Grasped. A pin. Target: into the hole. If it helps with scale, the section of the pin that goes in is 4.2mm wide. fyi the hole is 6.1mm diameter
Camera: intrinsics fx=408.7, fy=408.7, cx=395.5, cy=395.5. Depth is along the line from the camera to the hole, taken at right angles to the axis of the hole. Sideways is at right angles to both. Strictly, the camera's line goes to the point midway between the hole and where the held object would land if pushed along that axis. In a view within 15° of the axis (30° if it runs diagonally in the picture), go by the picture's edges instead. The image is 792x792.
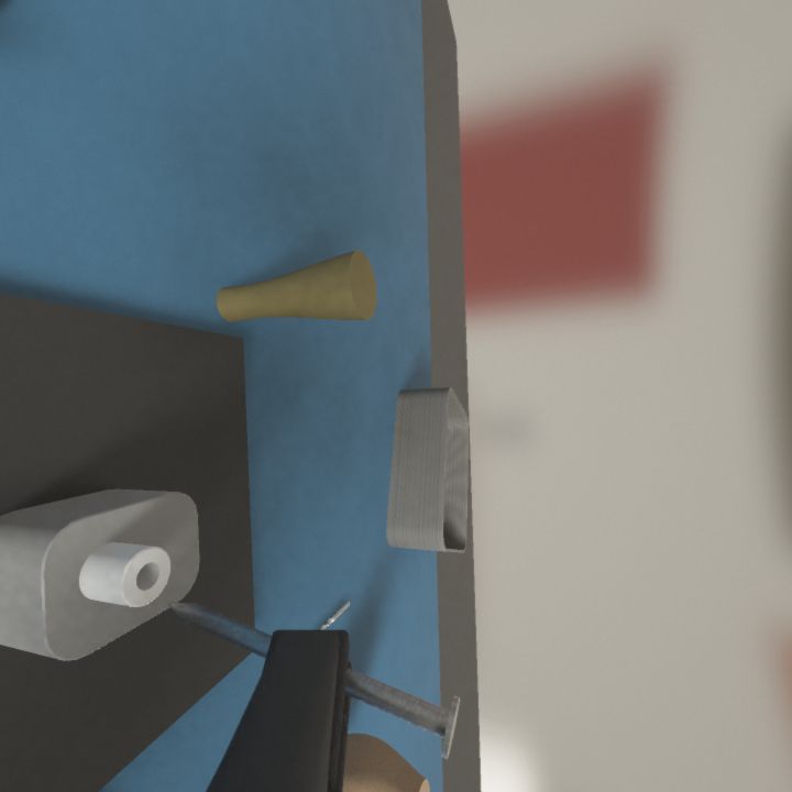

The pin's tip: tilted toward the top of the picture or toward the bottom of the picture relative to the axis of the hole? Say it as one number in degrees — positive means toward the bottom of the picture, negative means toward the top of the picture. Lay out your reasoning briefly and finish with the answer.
Tip at [169, 603]
50 mm back along its center line: [357, 685]
If it were straight, that would be at [360, 635]
The difference has a component of 52.1 px toward the bottom of the picture
At about 5.97 px/mm, that's 52.1 / 5.97 = 8.7 mm
Its rear end leans asin(8.7 / 50) = 10° that way, so its tip points toward the top of the picture
Answer: -10
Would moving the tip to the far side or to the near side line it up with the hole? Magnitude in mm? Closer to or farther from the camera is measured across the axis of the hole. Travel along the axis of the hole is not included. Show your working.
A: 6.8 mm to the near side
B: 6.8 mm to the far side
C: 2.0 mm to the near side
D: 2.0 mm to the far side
Tip at [169, 603], hole at [148, 576]
Gap along the axis ≈ 2.5 mm
Pushed straight in, it lands at [161, 602]
Its miss has a component of 22.6 px to the far side
Scale that way ≈ 3.33 px/mm
Offset = 22.6 / 3.33 = 6.8 mm
Answer: A
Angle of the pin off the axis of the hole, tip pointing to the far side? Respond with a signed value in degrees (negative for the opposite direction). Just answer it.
-6
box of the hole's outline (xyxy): [136, 562, 159, 590]
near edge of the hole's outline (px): [137, 574]
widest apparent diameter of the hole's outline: 30 px
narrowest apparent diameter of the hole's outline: 20 px
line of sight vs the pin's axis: 53°
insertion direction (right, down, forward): [-0.94, 0.04, 0.33]
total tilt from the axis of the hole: 12°
